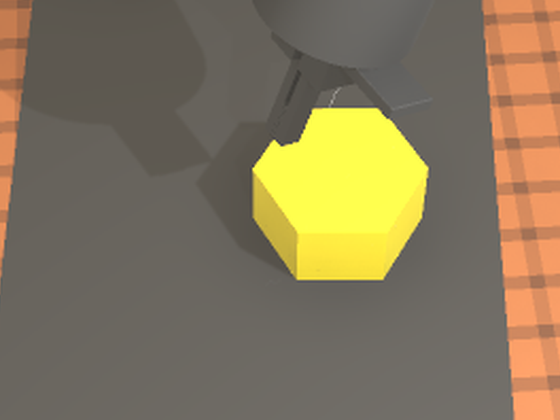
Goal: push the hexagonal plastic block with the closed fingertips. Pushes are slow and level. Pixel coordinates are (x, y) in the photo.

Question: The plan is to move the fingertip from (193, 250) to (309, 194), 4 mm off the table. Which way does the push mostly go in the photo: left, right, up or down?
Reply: right

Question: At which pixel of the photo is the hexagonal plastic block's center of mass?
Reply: (339, 193)

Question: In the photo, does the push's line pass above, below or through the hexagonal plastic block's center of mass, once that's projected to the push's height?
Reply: Above it

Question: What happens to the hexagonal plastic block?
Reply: It slides, and turns clockwise by about 30° (seen from above).
